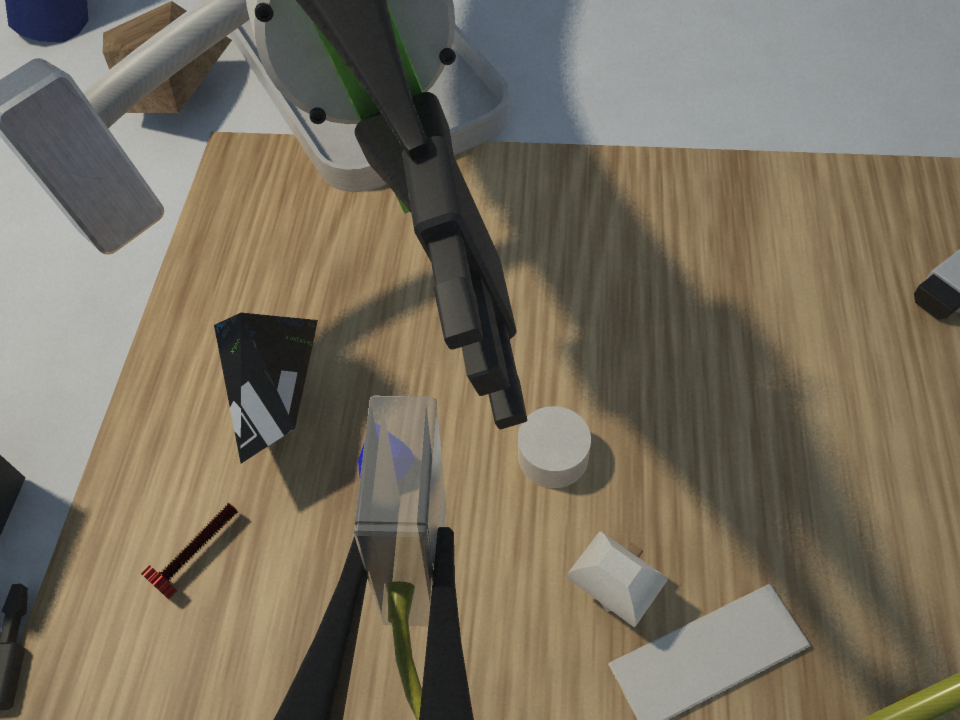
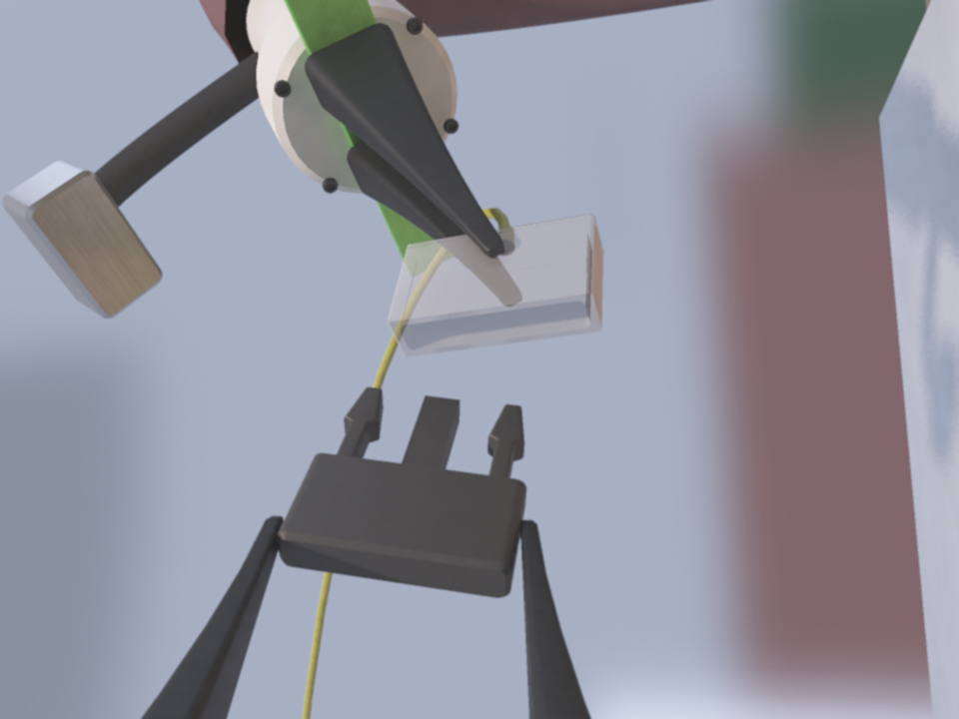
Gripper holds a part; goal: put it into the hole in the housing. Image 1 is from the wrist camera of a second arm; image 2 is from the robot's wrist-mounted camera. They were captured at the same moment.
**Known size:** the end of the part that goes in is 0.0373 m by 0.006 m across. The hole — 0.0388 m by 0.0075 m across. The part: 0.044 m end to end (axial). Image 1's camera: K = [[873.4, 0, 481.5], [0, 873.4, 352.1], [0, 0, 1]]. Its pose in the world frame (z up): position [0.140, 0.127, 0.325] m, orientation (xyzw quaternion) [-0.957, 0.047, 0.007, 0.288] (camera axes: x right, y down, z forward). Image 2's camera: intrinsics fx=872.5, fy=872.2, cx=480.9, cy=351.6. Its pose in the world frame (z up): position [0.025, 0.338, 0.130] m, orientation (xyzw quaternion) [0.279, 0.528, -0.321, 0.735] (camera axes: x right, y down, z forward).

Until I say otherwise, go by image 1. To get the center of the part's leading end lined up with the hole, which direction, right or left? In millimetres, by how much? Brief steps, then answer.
Leading end at [489, 383], hole at [412, 456]
Gap along the axis ≈ 7.2 mm
Pushed straight in, it lands at [488, 417]
Its miss has a component of 73.8 px right
Scale that way ≈ 5.53 px/mm
Offset = 73.8 / 5.53 = 13.3 mm
=> Left, 13.3 mm
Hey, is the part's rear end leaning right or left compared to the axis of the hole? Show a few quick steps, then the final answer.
Leading end at [489, 383]
30 mm back along its center line: [464, 259]
If it were straight, that would be at [492, 257]
The difference has a component of 28.0 px left
At about 5.03 px/mm, that's 28.0 / 5.03 = 5.6 mm
Its rear end leans asin(5.6 / 30) = 11° that way, so its leading end points right
=> Left
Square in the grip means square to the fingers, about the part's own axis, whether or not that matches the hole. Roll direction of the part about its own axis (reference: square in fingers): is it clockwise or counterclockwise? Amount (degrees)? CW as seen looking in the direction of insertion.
Clockwise, 1°
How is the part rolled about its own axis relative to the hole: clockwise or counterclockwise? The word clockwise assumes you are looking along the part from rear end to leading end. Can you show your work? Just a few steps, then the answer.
Across its leading end, its midline runs from [473, 388] to [505, 378]
Matched to the hole, that would run from [472, 385] to [505, 381]
So it's rolled about 17° clockwise
=> Clockwise
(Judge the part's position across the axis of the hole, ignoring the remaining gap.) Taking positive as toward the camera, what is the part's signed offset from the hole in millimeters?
+15.4 mm
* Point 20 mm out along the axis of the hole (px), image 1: [419, 368]
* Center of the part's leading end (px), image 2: [442, 407]
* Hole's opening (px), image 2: [492, 326]
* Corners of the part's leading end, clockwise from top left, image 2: [365, 386], [522, 405], [520, 427], [366, 408]
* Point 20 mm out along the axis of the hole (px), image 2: [481, 401]
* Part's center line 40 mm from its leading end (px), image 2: [397, 550]
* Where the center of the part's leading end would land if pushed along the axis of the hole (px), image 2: [447, 382]
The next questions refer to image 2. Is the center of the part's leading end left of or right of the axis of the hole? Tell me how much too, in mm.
Left, 7.4 mm
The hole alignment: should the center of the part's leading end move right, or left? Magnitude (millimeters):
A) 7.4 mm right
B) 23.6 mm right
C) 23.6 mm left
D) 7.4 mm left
A
